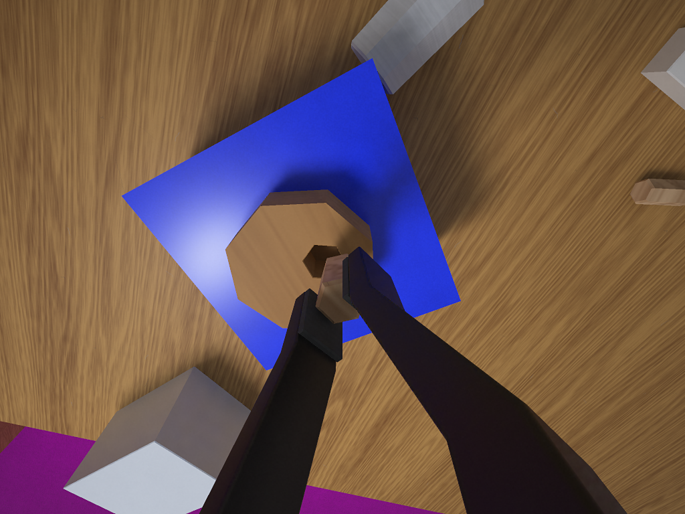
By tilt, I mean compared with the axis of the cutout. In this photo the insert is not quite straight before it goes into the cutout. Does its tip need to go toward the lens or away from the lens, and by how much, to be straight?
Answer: Toward the lens, 13°

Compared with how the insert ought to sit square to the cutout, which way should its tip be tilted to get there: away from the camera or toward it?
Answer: Toward it

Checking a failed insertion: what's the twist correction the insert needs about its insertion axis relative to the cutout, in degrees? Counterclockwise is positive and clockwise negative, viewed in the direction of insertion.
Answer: -18°

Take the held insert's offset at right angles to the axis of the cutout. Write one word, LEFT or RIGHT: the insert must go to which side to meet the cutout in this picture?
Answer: LEFT

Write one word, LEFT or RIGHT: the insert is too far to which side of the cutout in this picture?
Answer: RIGHT
